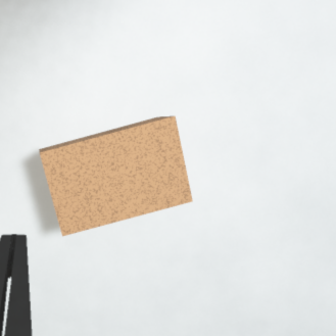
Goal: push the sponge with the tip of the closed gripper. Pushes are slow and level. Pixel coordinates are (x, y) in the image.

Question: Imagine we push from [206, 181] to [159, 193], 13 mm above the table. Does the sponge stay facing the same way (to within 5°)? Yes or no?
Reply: No
